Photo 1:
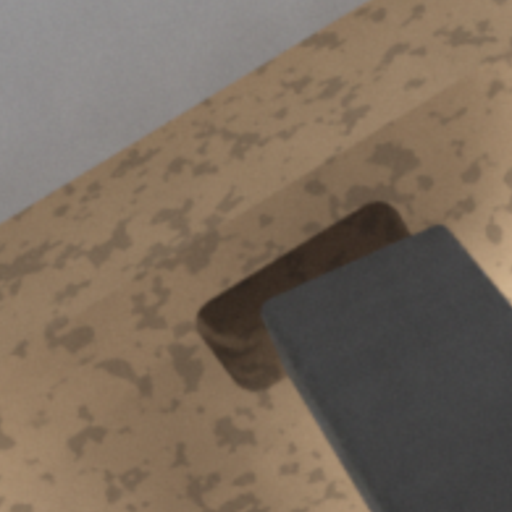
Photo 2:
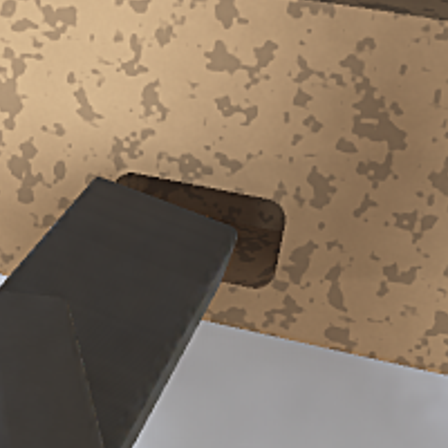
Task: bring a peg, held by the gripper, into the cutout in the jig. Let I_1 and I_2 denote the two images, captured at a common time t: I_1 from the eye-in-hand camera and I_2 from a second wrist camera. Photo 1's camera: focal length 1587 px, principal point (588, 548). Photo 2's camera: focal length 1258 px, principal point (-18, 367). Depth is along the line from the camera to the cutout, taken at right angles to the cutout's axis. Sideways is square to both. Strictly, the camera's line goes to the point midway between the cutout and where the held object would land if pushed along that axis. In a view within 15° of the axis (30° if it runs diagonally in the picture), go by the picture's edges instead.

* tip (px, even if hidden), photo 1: (366, 300)
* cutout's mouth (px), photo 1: (315, 298)
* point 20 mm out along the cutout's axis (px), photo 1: (376, 395)
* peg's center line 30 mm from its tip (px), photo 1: (471, 448)
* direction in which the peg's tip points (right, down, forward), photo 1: [-0.44, -0.60, 0.67]
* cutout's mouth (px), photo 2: (193, 230)
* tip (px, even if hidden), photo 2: (155, 233)
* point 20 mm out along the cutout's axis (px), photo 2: (160, 285)
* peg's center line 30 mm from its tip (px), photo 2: (93, 323)
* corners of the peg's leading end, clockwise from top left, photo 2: (96, 176), (237, 229), (214, 290), (78, 237)
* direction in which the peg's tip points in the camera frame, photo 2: [0.38, -0.47, 0.80]
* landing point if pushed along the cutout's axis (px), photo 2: (163, 222)
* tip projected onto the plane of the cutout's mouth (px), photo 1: (352, 279)

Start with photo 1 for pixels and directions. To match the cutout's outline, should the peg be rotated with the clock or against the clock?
against

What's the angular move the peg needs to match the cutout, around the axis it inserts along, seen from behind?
10 degrees counterclockwise

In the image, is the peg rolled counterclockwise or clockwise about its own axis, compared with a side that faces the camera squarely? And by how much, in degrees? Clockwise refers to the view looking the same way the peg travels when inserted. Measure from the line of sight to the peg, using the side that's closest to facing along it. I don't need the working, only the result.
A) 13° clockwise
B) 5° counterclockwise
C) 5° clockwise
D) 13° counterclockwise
A

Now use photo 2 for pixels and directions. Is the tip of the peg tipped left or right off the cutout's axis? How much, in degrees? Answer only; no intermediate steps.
right, 1°

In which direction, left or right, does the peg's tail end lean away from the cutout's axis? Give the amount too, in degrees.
left, 1°

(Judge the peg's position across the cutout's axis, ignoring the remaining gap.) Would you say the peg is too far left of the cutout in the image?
Yes

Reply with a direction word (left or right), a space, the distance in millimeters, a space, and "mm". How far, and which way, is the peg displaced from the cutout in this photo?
left 4.7 mm
